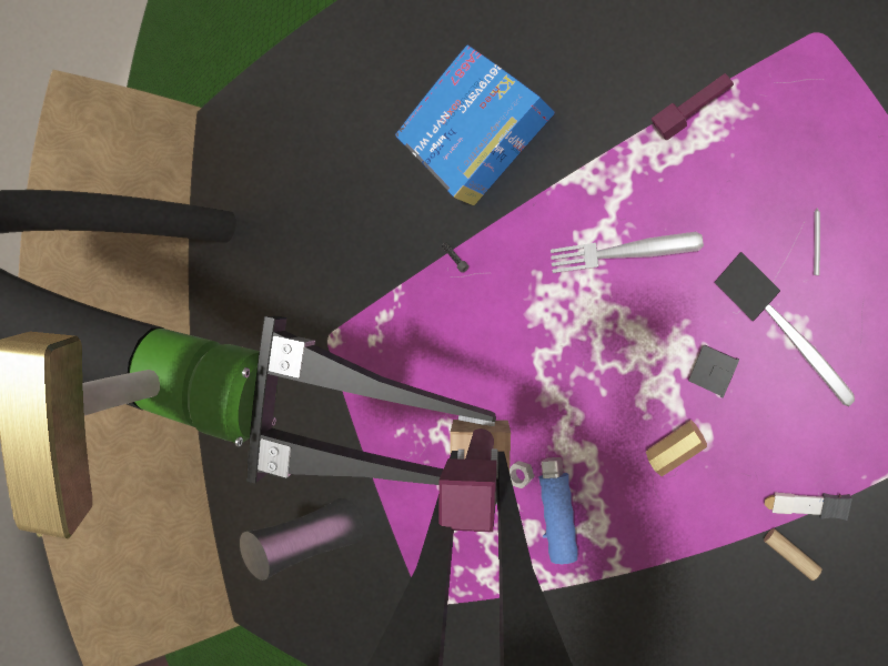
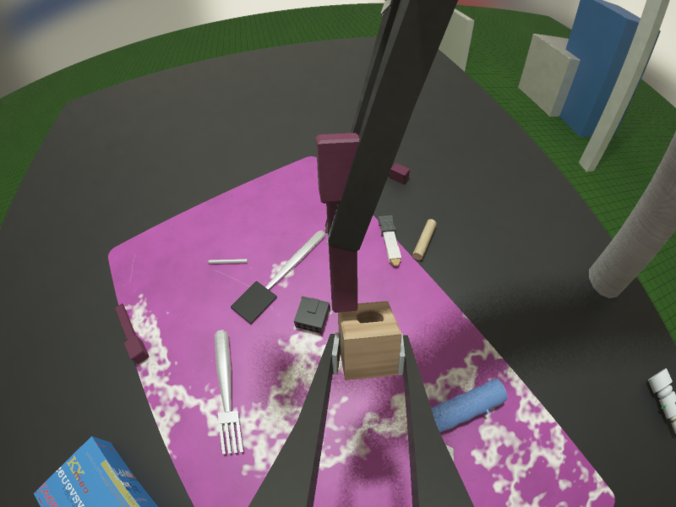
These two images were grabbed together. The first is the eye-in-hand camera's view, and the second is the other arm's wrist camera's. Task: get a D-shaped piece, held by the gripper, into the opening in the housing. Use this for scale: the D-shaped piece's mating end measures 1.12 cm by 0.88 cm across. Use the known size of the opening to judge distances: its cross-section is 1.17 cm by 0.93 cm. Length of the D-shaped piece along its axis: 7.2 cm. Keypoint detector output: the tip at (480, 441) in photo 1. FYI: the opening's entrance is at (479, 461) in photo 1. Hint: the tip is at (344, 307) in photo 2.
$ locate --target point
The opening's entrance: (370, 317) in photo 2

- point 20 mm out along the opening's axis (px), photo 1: (479, 477)
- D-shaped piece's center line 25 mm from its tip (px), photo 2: (343, 255)
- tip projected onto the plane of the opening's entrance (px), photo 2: (345, 319)
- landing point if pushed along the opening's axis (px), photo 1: (480, 437)

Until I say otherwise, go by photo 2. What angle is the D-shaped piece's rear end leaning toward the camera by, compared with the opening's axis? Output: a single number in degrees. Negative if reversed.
3

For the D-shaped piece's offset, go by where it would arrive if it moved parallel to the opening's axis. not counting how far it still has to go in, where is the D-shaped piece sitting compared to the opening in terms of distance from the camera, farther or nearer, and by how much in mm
nearer, 1.4 mm

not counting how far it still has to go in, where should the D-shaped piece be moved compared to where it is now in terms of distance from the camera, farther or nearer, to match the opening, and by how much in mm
farther, 1.4 mm

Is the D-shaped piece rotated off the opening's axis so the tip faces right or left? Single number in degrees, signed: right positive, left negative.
1

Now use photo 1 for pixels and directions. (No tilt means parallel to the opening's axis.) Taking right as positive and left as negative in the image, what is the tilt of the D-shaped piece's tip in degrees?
3°

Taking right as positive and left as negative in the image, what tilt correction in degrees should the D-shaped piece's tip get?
-3°

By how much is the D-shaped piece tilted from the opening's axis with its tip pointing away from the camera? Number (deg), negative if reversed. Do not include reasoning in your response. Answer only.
1

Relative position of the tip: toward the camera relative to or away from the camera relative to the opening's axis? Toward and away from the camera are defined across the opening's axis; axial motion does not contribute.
toward

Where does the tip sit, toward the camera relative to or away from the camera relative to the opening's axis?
toward
